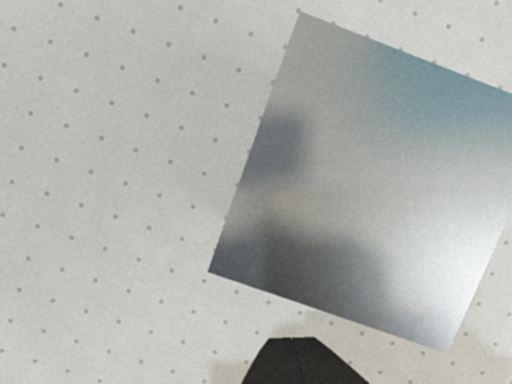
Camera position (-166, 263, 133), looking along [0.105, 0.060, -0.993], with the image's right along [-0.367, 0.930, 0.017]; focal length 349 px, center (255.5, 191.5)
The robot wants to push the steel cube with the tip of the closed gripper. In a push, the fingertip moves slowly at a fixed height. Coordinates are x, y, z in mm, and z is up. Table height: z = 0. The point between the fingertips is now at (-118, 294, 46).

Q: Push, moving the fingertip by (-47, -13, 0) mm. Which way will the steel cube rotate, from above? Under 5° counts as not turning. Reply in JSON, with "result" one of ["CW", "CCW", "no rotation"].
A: {"result": "CW"}

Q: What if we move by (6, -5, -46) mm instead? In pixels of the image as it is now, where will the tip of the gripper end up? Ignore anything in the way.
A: (260, 303)

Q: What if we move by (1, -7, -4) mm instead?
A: (264, 349)

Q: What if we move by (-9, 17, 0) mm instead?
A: (361, 355)

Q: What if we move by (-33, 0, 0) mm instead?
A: (339, 252)

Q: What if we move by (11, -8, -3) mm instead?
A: (246, 381)

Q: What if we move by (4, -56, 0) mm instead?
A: (81, 305)
